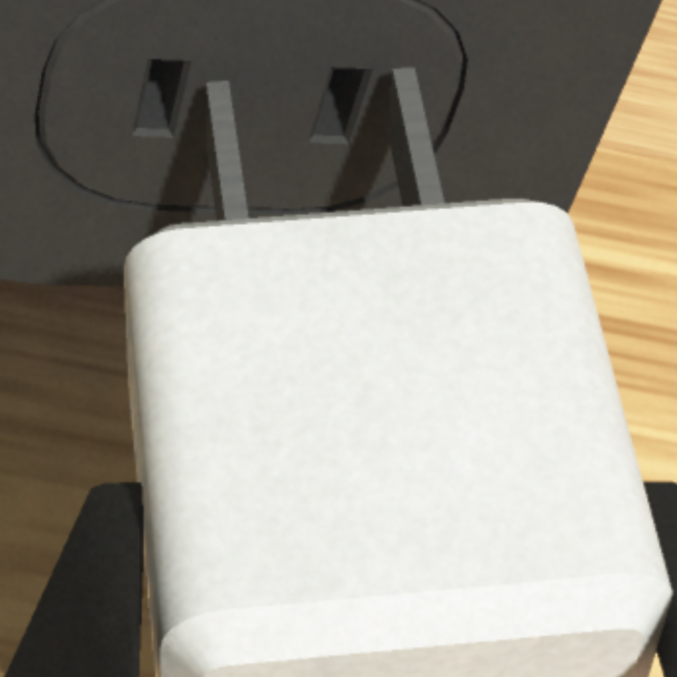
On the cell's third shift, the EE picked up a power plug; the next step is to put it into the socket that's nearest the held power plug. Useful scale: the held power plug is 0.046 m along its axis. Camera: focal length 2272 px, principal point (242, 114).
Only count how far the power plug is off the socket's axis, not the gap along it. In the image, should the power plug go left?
Yes

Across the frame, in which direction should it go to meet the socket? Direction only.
left

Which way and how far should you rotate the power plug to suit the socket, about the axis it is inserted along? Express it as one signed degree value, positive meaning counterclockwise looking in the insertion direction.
-10°
